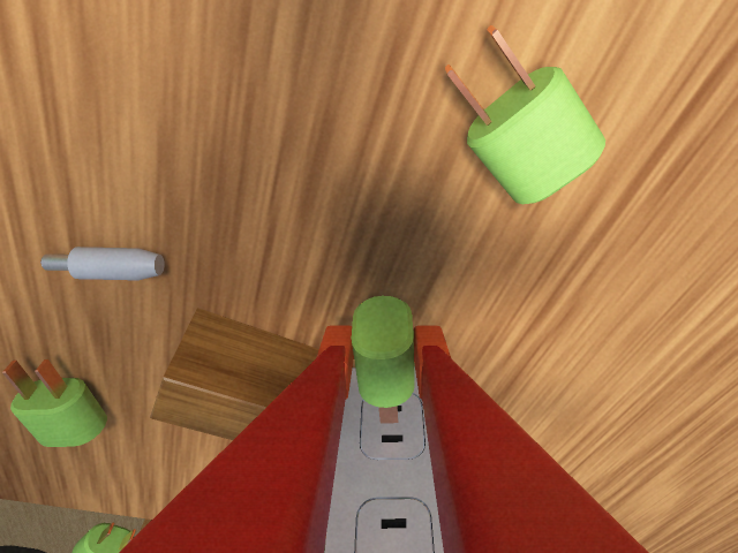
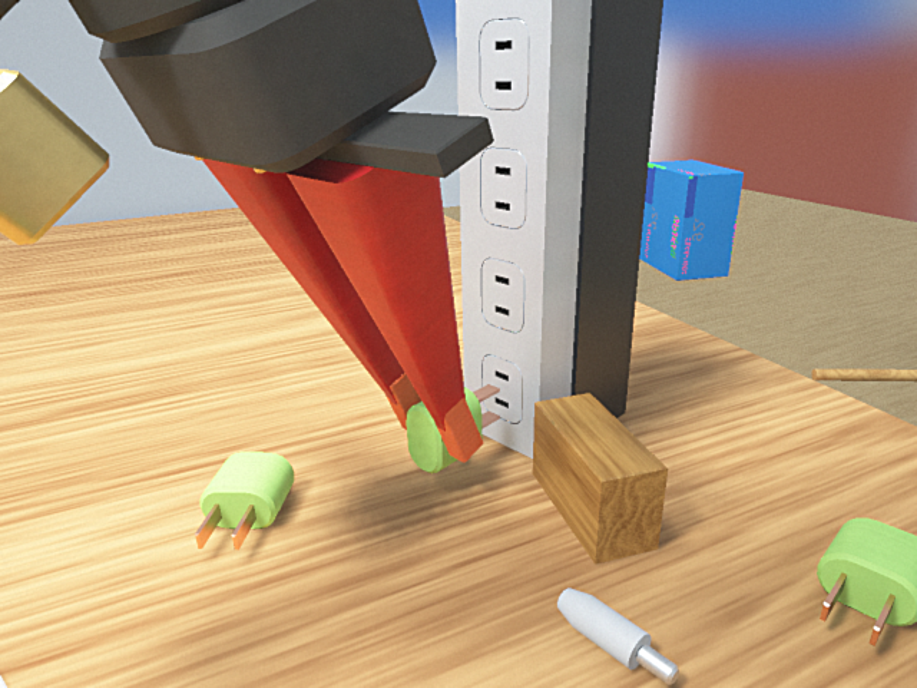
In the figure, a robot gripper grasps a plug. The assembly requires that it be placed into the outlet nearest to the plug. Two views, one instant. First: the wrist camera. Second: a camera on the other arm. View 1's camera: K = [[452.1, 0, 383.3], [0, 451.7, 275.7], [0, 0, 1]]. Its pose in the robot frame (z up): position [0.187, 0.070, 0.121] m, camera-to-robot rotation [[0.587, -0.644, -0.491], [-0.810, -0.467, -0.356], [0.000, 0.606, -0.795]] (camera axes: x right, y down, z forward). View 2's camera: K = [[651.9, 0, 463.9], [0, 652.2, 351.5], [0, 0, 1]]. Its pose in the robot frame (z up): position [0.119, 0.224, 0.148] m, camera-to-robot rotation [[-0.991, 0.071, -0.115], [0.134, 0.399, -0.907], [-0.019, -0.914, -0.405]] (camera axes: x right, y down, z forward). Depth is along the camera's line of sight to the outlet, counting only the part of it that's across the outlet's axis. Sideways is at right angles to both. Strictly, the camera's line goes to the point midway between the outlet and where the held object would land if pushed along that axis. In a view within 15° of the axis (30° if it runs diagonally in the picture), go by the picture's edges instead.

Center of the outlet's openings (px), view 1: (392, 423)
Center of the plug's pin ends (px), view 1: (389, 406)
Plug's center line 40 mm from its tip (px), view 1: (382, 327)
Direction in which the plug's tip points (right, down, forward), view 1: [0.06, 0.79, 0.61]
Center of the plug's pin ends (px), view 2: (494, 401)
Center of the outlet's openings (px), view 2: (501, 389)
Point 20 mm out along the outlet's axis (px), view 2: (468, 406)
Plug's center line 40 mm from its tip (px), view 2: (425, 439)
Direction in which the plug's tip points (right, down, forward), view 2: [0.68, -0.31, 0.66]
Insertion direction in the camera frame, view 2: [0.71, -0.30, 0.64]
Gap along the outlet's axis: 0.53 cm
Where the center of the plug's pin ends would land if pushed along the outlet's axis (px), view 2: (503, 396)
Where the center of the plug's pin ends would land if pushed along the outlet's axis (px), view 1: (389, 415)

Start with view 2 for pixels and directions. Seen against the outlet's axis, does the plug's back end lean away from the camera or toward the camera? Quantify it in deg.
Toward, 1.7 degrees

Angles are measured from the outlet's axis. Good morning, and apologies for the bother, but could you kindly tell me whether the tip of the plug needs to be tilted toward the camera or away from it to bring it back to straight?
Toward

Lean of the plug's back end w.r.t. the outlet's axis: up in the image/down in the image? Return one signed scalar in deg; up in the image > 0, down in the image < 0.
-1.2

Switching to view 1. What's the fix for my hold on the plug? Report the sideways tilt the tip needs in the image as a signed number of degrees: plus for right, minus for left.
-2.1°

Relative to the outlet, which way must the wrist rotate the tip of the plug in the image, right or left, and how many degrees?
Left, 2.1 degrees
